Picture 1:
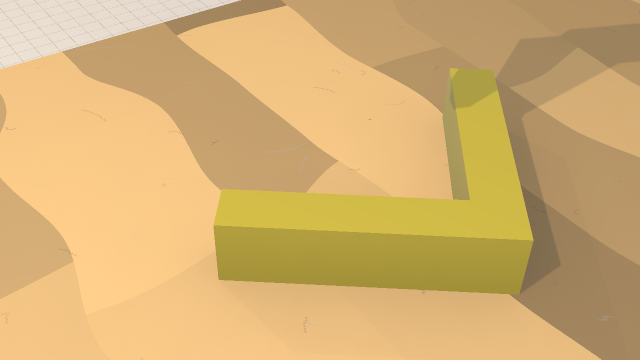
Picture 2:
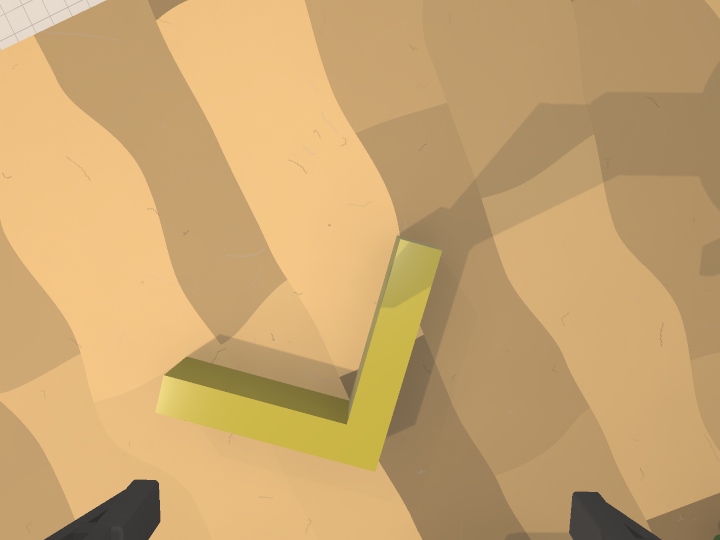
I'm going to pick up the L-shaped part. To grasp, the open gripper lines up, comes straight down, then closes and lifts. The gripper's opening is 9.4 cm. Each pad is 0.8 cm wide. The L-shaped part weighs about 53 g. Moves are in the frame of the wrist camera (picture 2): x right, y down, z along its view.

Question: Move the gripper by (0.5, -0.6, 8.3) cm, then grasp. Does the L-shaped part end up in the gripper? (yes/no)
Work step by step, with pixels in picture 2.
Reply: Open fingertips: (260, 384) and (488, 389)
Their height above the table: 1.0 cm
Way in: a finger hits the L-shaped part at (239, 407).
Answer: no
